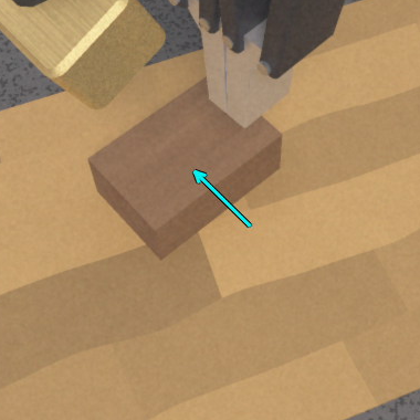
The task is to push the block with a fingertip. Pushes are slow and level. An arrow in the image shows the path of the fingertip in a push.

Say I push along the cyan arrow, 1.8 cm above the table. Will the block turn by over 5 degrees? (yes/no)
no
